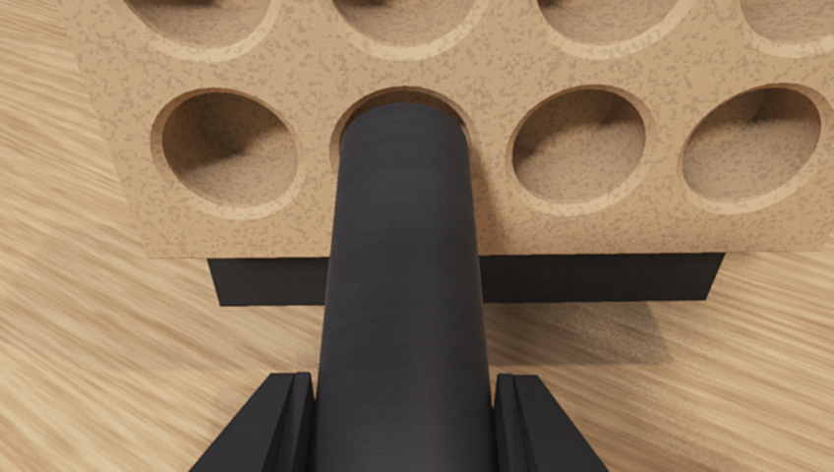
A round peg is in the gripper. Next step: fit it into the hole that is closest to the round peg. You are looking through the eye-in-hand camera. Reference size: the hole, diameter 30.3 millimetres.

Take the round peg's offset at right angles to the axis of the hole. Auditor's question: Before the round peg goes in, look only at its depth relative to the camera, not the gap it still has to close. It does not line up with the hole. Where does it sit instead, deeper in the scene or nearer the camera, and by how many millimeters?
Nearer the camera, 8.0 mm
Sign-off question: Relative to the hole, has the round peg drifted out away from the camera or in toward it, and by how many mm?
In toward the camera, 8.0 mm
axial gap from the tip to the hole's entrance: 11.8 mm
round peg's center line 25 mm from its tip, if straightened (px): [405, 229]
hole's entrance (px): [405, 157]
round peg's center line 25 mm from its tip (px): [404, 252]
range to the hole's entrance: 13.6 cm
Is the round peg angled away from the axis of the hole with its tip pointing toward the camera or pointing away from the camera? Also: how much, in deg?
13.1° toward
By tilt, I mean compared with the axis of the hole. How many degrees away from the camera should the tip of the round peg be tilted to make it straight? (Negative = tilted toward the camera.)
13.1°
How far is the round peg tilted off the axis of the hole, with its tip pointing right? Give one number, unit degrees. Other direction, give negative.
0.7
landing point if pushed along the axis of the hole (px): [404, 125]
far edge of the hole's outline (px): [406, 211]
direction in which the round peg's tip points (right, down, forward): [0.00, -0.78, 0.62]
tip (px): [404, 153]
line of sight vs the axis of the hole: 31.0°
